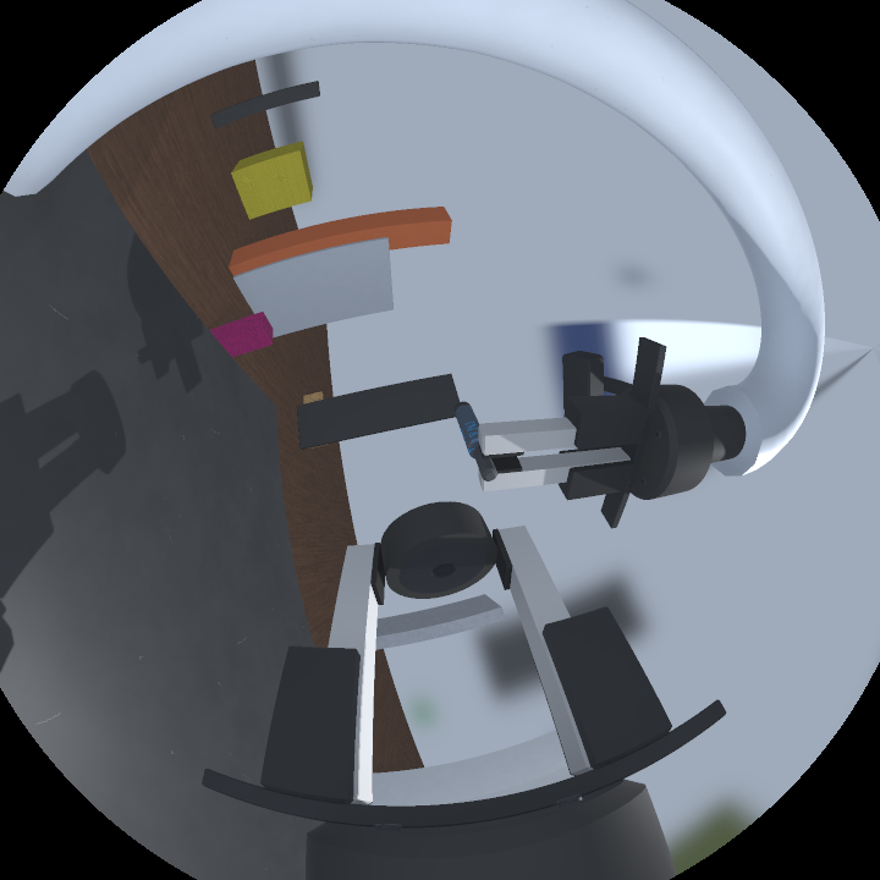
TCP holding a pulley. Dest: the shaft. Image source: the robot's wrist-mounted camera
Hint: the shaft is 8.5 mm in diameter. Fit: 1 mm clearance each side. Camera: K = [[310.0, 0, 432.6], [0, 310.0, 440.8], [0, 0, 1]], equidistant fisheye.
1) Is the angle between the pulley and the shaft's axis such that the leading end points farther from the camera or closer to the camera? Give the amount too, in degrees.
Closer, 6°

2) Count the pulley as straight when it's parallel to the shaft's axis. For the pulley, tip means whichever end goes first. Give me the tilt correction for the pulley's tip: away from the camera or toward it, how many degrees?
Away from the camera, 6°

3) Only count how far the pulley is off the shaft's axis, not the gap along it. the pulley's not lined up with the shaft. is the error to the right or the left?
to the left

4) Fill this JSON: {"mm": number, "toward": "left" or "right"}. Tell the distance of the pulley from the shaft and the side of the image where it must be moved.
{"mm": 33, "toward": "right"}
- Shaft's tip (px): (490, 476)
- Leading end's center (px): (433, 538)
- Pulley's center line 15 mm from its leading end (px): (442, 565)
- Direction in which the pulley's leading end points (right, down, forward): [-0.24, -0.54, 0.81]
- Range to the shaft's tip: 16.1 cm
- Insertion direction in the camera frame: [-0.09, -0.50, 0.86]
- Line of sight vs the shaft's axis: 40°
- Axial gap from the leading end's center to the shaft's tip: 32 mm
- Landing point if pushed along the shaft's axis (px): (428, 493)
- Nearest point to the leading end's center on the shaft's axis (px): (507, 519)
